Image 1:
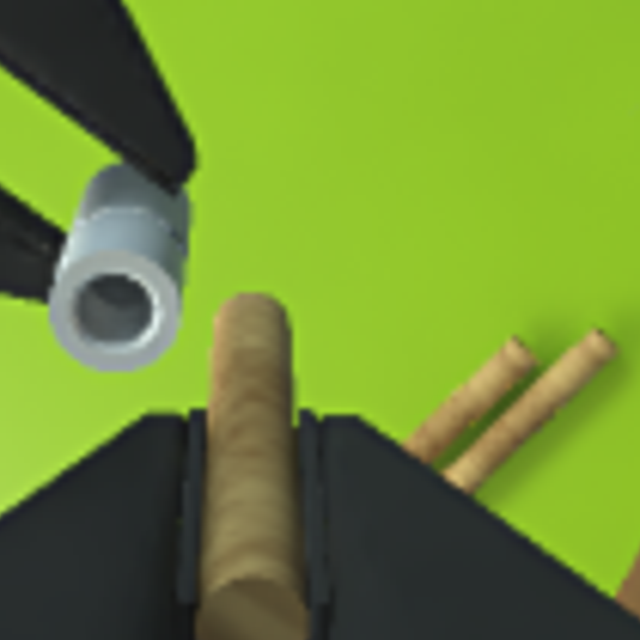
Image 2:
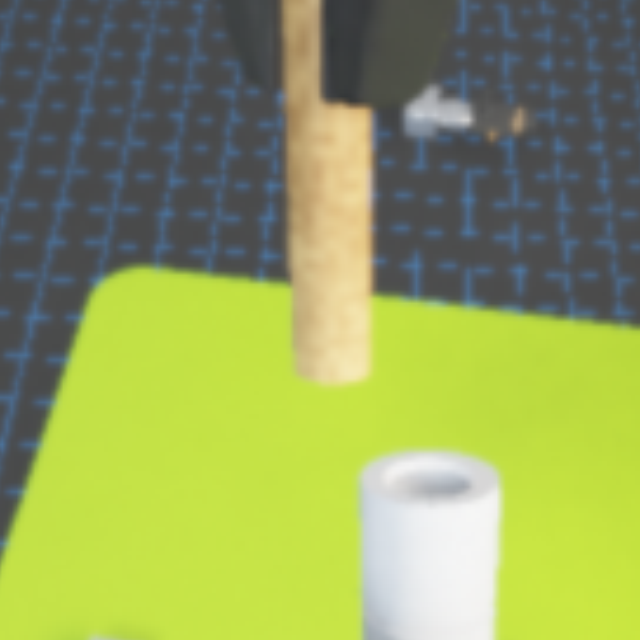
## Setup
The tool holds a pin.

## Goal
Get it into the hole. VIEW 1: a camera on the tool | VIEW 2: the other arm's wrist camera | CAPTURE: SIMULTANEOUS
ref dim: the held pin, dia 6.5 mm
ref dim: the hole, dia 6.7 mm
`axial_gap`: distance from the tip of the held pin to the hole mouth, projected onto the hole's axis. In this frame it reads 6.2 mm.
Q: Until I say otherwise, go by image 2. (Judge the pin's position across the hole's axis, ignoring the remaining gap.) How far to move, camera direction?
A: 8.6 mm toward the camera.

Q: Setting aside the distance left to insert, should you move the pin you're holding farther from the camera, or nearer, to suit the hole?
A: Nearer
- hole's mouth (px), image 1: (114, 312)
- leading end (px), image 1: (252, 327)
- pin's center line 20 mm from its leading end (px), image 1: (252, 431)
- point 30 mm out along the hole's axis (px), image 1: (81, 469)
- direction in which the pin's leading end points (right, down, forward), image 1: [-0.05, -0.34, 0.94]
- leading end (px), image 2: (332, 370)
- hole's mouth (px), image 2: (430, 477)
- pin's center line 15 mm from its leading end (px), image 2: (329, 192)
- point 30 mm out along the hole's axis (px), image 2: (438, 96)
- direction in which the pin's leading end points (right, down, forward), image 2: [-0.05, 0.89, 0.45]
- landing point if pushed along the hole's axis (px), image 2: (333, 437)
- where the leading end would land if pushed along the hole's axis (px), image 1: (252, 301)
